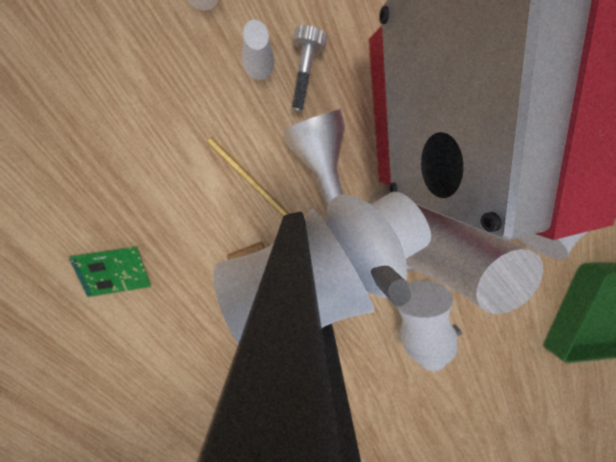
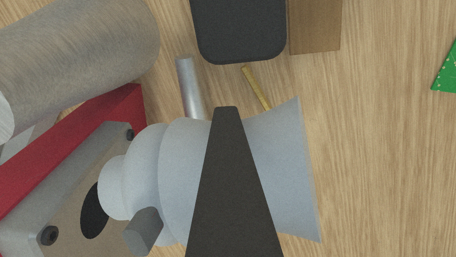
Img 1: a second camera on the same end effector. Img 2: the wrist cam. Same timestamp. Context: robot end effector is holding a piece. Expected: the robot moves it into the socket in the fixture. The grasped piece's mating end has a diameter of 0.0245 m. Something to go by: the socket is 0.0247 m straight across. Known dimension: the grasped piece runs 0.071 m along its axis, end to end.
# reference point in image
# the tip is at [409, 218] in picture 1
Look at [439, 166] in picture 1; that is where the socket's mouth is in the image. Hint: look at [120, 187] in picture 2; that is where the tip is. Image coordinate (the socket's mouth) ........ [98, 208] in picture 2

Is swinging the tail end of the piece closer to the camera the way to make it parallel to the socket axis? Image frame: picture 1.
Yes

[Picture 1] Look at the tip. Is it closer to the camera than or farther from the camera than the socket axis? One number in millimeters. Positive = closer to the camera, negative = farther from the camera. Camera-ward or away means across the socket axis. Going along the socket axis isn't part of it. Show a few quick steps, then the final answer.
Picture 1: tip at [409, 218], socket at [439, 166]
Picture 2: tip at [120, 187], socket at [98, 208]
Let g be the gap along the axis, d the offset away from picture 1's camera, and s the offset downward in picture 1
s ≈ 17.1 mm
In picture 1 it looks 12.3 mm out along the axis: 0.82 g + 0.56 d - 0.05 s = 12.3
In picture 2 it looks -8.6 mm across the axis (down is positive): -0.92 d - 0.39 s = -8.6
Solving: g = 14.6 mm, d = 2.1 mm
Answer: -2.1
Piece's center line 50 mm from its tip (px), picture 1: [297, 283]
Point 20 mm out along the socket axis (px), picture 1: [390, 176]
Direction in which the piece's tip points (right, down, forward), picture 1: [0.86, -0.50, 0.03]
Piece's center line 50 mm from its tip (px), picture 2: [244, 173]
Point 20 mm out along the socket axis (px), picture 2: [142, 213]
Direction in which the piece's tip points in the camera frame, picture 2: [-0.94, 0.16, 0.29]
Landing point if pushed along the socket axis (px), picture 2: [84, 183]
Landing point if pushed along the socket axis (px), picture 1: [444, 210]

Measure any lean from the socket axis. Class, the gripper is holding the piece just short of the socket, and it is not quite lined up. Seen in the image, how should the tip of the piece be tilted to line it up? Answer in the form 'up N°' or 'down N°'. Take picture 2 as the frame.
up 9°

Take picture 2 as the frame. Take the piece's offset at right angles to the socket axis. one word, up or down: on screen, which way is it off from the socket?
up

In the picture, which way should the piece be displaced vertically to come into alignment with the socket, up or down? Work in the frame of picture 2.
Down
